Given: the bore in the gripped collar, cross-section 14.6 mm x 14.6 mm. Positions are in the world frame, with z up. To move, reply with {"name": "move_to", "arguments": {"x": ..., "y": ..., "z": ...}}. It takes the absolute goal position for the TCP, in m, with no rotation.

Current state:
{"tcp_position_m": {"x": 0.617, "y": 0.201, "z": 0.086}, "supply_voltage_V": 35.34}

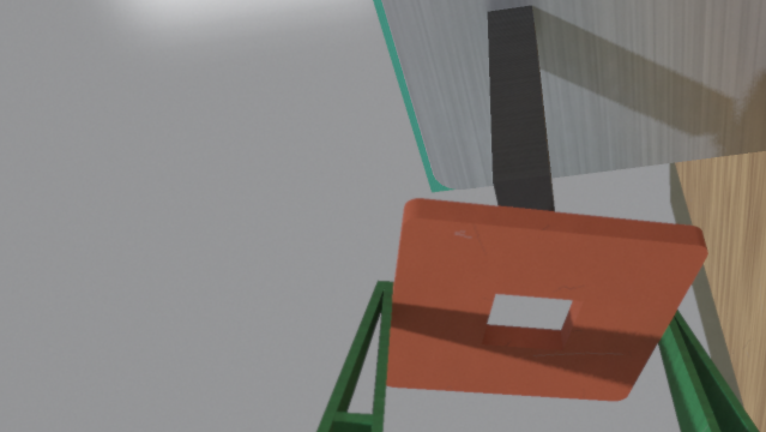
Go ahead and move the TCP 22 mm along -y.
{"name": "move_to", "arguments": {"x": 0.617, "y": 0.179, "z": 0.086}}
